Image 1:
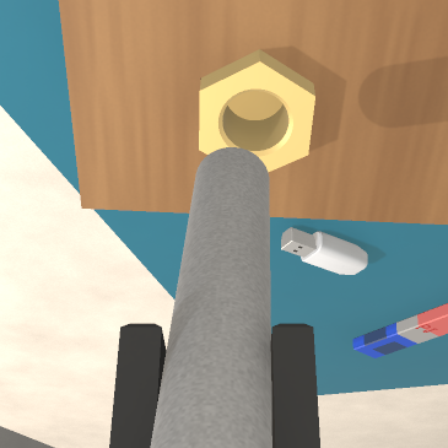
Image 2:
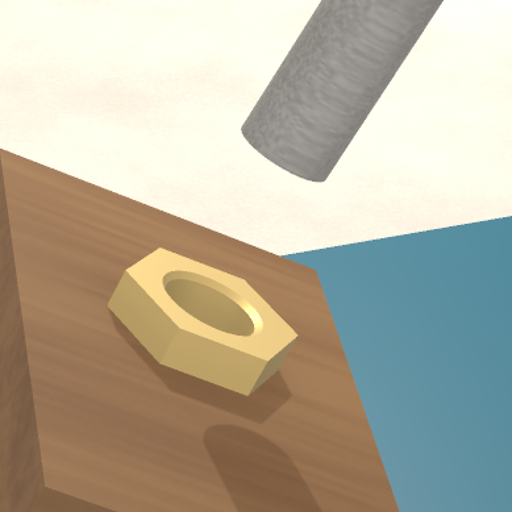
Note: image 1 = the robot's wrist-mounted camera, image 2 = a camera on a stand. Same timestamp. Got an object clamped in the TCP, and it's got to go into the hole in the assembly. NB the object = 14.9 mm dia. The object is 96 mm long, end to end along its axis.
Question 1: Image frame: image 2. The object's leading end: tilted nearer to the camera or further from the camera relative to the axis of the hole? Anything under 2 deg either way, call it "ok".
Nearer
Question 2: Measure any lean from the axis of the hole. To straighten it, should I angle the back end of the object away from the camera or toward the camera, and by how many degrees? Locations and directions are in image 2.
Toward the camera, 3 degrees
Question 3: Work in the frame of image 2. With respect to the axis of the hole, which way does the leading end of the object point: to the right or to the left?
Left
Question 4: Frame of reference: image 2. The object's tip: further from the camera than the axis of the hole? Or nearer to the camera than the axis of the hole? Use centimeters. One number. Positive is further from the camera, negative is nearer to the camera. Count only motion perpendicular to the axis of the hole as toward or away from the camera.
0.5
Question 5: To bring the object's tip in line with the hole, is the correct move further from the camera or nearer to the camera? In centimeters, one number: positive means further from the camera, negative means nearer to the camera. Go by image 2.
-0.5
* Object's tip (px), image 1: (232, 181)
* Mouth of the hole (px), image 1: (255, 123)
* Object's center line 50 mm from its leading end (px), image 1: (219, 343)
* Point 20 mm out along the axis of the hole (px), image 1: (256, 170)
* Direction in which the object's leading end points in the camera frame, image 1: [0.03, -0.58, 0.81]
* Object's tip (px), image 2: (283, 153)
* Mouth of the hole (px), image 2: (212, 303)
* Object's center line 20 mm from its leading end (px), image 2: (356, 40)
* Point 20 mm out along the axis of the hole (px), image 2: (273, 193)
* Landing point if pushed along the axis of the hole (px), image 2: (209, 287)
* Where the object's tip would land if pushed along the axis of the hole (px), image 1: (234, 122)
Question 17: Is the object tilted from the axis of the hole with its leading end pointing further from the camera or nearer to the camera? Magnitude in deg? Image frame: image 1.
Further, 4 deg
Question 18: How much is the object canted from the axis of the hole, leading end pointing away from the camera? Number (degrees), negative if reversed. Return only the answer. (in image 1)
4
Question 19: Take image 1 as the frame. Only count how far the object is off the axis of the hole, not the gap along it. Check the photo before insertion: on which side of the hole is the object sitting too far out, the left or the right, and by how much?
The left, 5 mm
